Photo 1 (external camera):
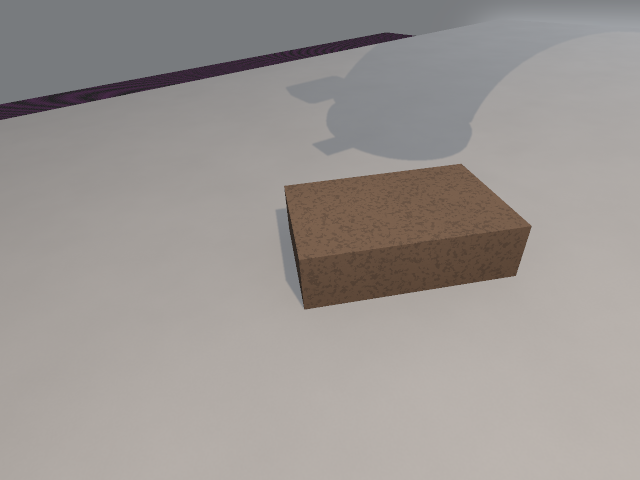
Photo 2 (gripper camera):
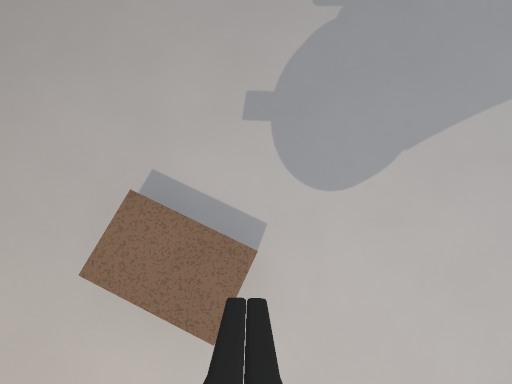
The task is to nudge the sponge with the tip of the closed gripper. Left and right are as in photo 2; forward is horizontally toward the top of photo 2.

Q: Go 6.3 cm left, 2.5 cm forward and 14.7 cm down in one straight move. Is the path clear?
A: No
